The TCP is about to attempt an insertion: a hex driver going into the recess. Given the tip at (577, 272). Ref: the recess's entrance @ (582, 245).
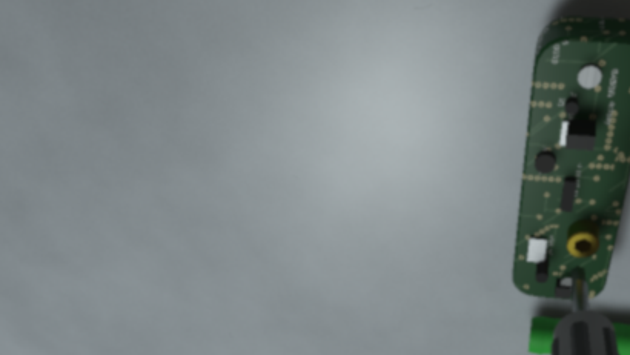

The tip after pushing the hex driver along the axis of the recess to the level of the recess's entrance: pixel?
(578, 267)
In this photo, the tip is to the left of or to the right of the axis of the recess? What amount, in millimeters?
1.2 mm left
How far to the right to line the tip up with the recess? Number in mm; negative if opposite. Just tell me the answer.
1.2
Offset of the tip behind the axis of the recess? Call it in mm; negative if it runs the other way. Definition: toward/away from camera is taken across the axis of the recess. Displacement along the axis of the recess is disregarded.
8.1
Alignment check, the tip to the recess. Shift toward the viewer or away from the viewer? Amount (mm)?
8.1 mm toward
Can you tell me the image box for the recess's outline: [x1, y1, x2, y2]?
[574, 238, 591, 253]
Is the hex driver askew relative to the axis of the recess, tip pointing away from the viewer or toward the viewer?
away
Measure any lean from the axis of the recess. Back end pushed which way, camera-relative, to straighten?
Away from the camera.
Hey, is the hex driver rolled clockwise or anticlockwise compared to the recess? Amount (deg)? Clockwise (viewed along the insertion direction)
Hard to tell from this view: probably between 8 deg clockwise and 20 deg anticlockwise. I'd look again from closer, or from another side.
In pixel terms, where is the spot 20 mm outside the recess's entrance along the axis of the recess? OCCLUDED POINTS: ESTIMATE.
(581, 290)
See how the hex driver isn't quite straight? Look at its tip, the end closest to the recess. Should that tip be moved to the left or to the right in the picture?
Right
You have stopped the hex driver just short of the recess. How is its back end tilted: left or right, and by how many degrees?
Right, 3°
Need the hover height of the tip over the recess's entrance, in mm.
2.2
